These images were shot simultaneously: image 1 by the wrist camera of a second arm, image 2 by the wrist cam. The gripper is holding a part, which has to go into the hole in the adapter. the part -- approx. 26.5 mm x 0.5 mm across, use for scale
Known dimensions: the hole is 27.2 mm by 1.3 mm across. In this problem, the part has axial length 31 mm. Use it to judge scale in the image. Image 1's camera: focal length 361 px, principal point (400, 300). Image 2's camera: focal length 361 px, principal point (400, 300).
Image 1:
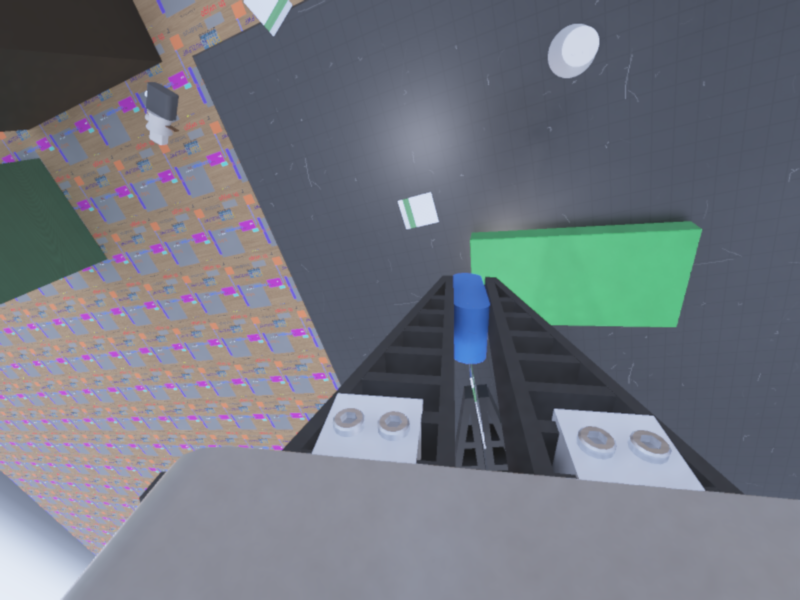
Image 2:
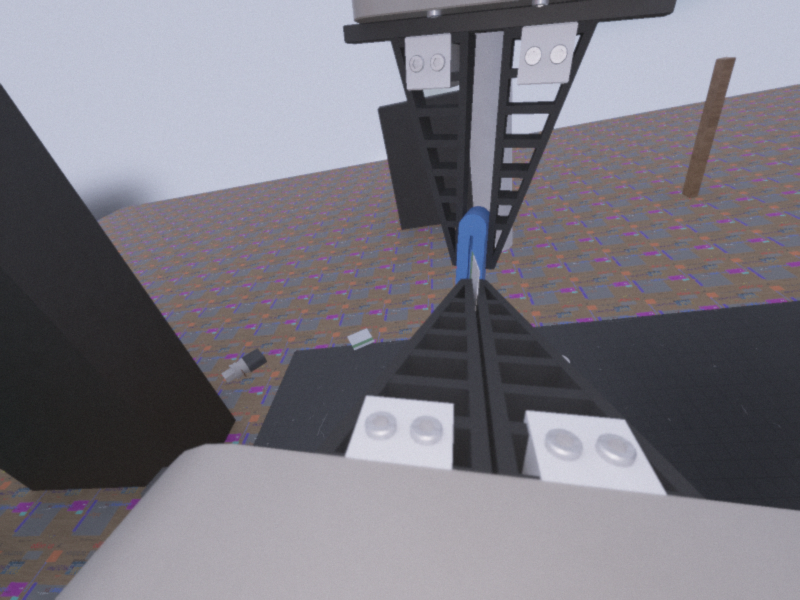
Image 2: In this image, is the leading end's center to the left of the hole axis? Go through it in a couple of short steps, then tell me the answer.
Leading end at (469, 279), hole at (469, 265)
Gap along the axis ≈ 13.0 mm
Pushed straight in, it lands at (473, 269)
Its miss has a component of 5.6 px to the right
Scale that way ≈ 2.21 px/mm
Offset = 5.6 / 2.21 = 2.5 mm
So: no
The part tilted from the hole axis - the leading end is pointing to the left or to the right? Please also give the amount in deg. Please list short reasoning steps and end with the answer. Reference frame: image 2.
Leading end at (469, 279)
30 mm back along its center line: (475, 306)
If it were straight, that would be at (455, 310)
The difference has a component of 16.7 px to the right
At about 2.88 px/mm, that's 16.7 / 2.88 = 5.8 mm
Its rear end leans asin(5.8 / 30) = 11° that way, so its leading end points to the left
So: left, 11°
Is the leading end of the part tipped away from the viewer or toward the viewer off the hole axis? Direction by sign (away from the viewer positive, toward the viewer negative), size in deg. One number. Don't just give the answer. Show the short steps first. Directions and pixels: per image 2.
Leading end at (469, 279)
30 mm back along its center line: (475, 306)
If it were straight, that would be at (455, 310)
The difference has a component of 10.4 px toward the viewer
At about 2.52 px/mm, that's 10.4 / 2.52 = 4.1 mm
Its rear end leans asin(4.1 / 30) = 8° that way, so its leading end points away from the viewer
So: 8
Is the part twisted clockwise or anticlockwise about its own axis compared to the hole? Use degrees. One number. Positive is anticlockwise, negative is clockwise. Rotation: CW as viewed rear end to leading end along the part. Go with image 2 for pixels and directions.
0
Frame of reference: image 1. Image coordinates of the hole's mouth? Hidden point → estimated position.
(466, 336)
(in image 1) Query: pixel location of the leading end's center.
(469, 363)
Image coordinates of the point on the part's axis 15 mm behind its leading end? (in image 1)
(476, 396)
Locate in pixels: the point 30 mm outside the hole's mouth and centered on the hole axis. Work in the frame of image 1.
(462, 401)
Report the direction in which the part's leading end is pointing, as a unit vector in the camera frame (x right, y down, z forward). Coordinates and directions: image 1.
[-0.22, -0.95, -0.21]
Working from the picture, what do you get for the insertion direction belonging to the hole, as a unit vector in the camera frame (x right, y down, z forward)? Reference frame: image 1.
[-0.01, -0.95, -0.31]
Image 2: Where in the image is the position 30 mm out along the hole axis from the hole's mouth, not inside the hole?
(457, 291)
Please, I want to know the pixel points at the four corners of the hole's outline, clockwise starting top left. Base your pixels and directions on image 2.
(469, 236), (472, 236), (468, 292), (465, 292)
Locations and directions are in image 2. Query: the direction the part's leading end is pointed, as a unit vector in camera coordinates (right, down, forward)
[0.10, -0.37, 0.92]
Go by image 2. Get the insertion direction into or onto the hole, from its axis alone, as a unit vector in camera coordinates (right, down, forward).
[0.32, -0.41, 0.85]
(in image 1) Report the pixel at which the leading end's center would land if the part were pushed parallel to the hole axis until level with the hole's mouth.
(471, 334)
